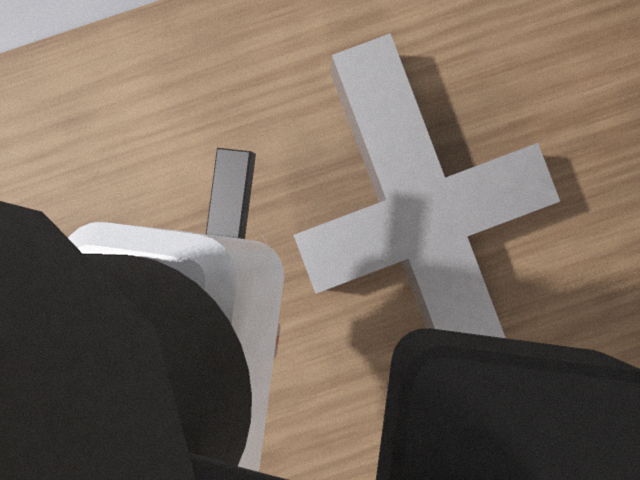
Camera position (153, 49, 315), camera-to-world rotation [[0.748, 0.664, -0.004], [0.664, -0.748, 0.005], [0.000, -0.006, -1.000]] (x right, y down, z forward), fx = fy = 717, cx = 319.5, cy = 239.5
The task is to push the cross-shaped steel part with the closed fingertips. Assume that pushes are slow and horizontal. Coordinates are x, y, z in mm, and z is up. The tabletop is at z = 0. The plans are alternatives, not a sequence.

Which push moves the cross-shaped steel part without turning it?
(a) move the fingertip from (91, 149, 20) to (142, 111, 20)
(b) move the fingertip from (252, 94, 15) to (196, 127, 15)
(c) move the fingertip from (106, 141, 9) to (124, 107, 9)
(a)

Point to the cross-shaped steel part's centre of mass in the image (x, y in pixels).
(421, 219)
